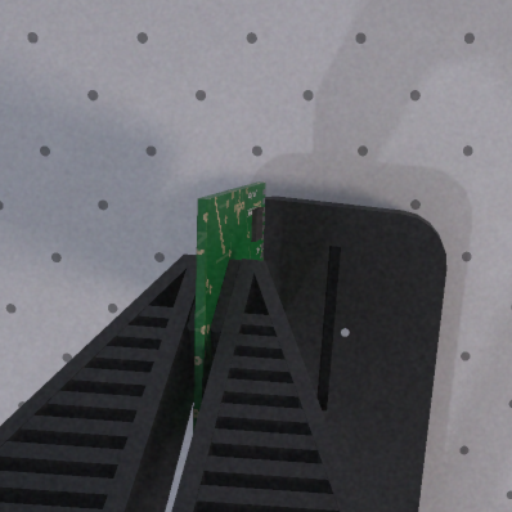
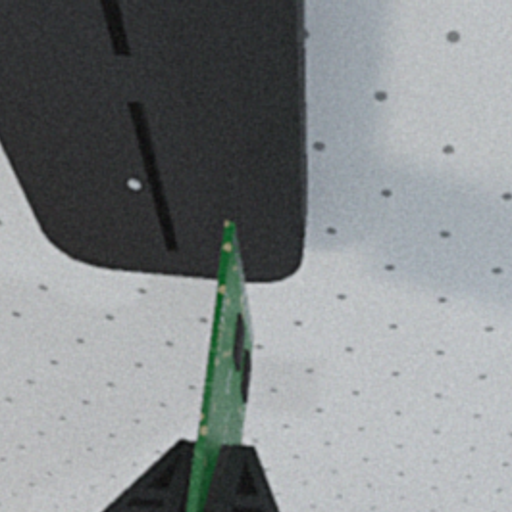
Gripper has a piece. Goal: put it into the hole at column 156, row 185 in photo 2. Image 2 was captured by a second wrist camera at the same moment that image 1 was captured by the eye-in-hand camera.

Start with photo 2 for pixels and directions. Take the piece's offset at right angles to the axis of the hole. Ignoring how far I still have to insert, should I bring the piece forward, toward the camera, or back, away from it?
I should bring it forward.

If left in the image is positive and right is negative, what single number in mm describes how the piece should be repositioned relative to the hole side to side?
+18.8 mm

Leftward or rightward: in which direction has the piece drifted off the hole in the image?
Rightward

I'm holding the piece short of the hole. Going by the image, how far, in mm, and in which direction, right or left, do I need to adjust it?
18.8 mm, left
